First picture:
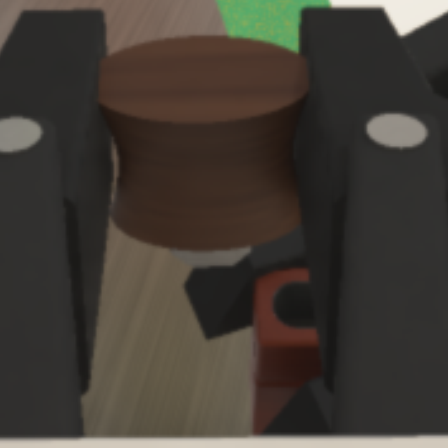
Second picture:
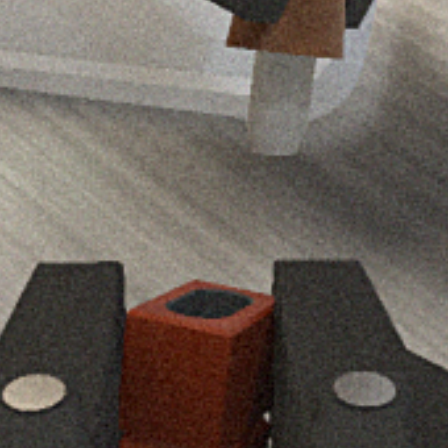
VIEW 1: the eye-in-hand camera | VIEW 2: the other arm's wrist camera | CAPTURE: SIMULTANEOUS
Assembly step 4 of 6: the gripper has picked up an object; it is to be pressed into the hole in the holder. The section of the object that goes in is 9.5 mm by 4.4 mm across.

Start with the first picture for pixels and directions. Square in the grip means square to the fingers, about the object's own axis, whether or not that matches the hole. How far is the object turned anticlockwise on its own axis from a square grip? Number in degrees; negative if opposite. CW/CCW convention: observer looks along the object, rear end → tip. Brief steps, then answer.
Across its tip, its midline runs from (182, 254) to (240, 253)
Square in the fingers, that would run from (182, 254) to (240, 253)
So it's rolled about 0°
So: 0
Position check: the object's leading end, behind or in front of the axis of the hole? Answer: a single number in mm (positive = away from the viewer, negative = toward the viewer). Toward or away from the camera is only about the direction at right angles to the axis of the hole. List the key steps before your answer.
The first picture: tip at (211, 253), hole at (317, 304)
The second picture: tip at (273, 152), hole at (210, 302)
Let g be the gap along the axis, d the offset away from the first picture's camera, and s the offset to the right in the first picture
s ≈ -12.9 mm
In the first picture it looks 3.3 mm out along the axis: 0.45 g + 0.89 d + 0.09 s = 3.3
In the second picture it looks 15.4 mm out along the axis: 0.97 g - 0.12 d - 0.23 s = 15.4
Solving: g = 12.6 mm, d = -1.4 mm
So: -1.4
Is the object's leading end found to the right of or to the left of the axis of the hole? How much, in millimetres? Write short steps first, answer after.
Tip at (211, 253), hole at (317, 304)
Gap along the axis ≈ 12.8 mm
Pushed straight in, it lands at (211, 305)
Its miss has a component of 106.0 px to the left
Scale that way ≈ 8.2 px/mm
Offset = 106.0 / 8.2 = 12.9 mm
So: Left, 12.9 mm
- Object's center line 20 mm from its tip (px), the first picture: (205, 156)
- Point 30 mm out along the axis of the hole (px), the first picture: (337, 169)
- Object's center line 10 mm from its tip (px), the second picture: (286, 51)
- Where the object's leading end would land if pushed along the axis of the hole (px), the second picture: (259, 277)
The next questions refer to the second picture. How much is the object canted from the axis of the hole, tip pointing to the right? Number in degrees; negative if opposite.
0
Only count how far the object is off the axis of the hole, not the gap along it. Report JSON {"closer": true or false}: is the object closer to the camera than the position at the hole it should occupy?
{"closer": false}
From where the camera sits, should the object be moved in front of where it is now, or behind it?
in front
